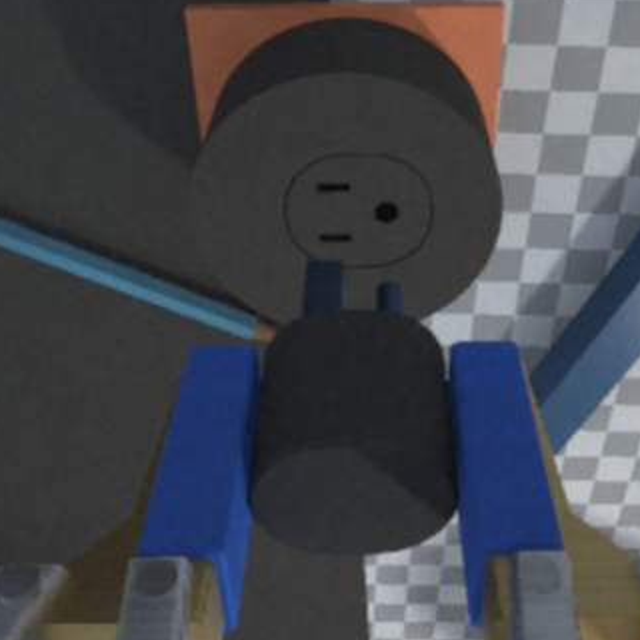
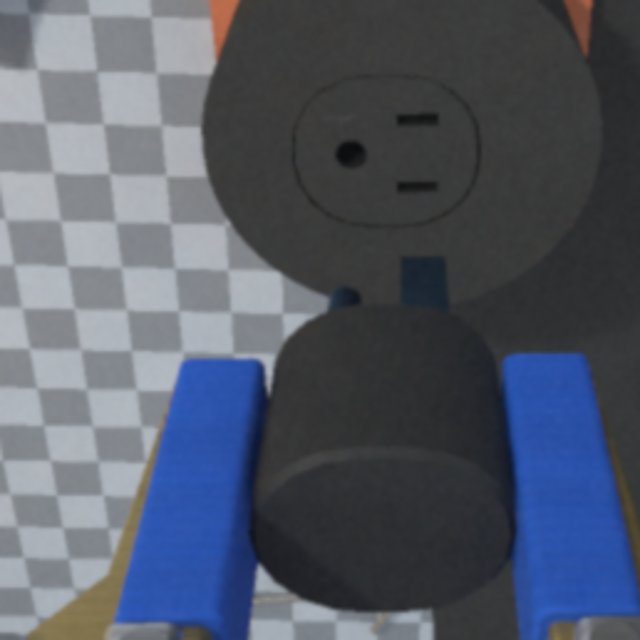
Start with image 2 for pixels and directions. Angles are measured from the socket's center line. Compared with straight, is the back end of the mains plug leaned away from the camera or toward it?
Toward the camera
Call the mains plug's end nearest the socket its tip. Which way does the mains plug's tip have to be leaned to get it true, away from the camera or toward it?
Toward
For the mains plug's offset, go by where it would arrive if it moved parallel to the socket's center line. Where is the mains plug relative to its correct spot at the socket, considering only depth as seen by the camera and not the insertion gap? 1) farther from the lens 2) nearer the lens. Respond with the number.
1
